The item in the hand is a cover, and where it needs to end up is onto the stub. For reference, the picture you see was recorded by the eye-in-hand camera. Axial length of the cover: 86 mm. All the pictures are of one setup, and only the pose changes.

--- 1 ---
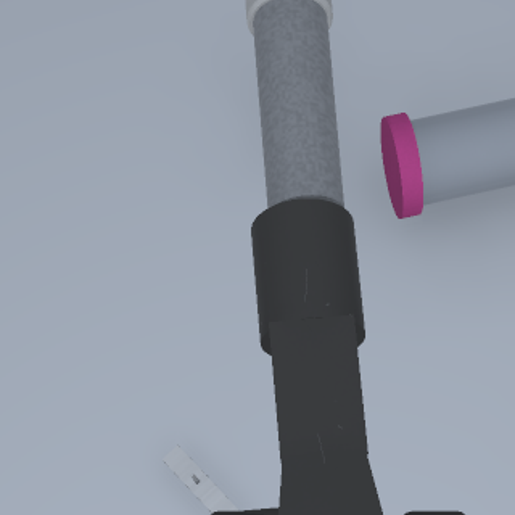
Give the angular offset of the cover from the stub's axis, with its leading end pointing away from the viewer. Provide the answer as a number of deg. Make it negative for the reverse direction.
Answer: 3
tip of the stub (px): (306, 214)

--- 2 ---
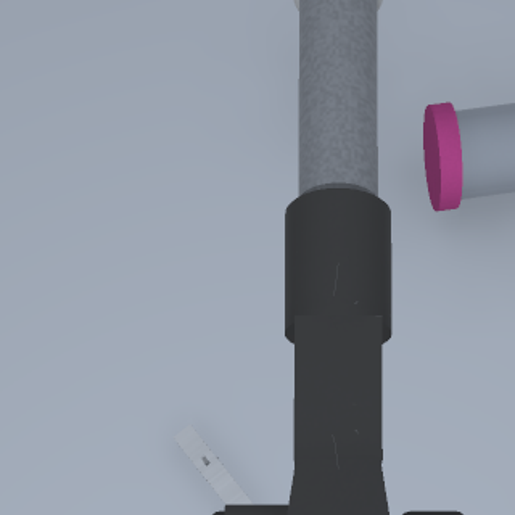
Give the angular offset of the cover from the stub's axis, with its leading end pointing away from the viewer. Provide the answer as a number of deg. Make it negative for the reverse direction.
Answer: 0
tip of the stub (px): (338, 202)

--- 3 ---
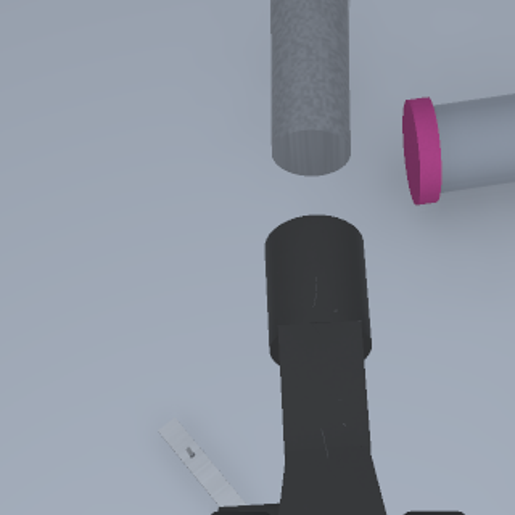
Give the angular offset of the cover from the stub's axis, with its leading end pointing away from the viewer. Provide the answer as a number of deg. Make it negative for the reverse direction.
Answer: 8
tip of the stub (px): (311, 153)

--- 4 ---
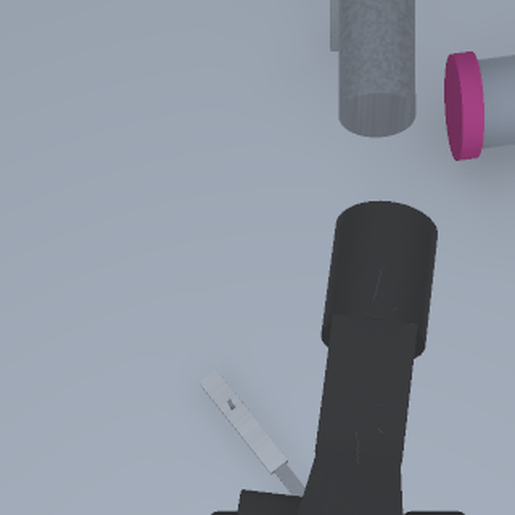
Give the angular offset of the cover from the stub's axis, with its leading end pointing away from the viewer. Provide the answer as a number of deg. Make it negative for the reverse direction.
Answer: 5
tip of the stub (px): (377, 116)
